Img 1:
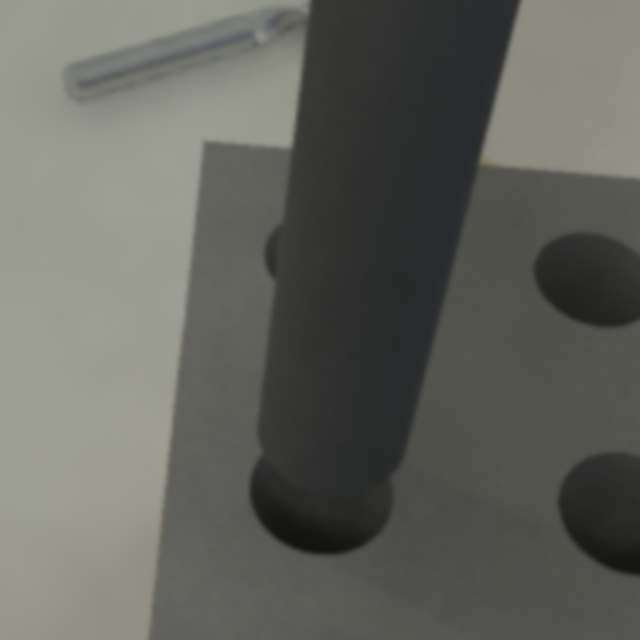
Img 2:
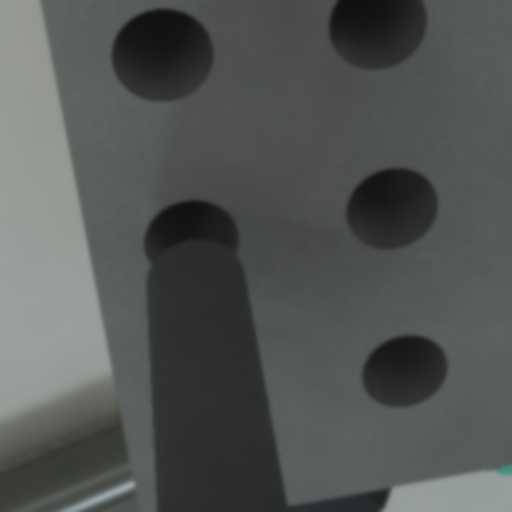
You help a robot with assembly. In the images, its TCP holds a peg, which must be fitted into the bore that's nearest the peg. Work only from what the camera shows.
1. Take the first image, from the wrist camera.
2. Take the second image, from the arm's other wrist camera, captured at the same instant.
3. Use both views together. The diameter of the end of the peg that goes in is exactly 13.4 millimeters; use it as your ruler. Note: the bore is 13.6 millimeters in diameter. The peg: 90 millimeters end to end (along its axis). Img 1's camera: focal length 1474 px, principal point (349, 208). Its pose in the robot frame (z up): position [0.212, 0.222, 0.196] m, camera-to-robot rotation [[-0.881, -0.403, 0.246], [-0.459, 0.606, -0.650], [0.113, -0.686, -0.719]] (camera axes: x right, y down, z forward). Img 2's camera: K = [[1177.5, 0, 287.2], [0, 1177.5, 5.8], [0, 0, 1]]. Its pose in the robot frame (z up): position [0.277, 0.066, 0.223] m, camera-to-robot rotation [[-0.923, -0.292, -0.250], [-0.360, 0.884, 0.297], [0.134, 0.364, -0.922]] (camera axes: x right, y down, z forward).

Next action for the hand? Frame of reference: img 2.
It's lined up and straight, so slide it straight in.
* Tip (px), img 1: (332, 430)
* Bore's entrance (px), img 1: (321, 491)
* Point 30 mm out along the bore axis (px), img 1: (359, 282)
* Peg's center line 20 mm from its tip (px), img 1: (360, 285)
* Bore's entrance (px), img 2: (191, 241)
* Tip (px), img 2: (196, 282)
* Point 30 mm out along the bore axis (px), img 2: (206, 379)
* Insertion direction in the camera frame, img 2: [-0.13, -0.36, 0.92]
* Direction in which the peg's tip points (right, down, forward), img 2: [-0.14, -0.36, 0.92]
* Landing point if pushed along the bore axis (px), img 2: (191, 242)
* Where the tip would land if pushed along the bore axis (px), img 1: (321, 491)
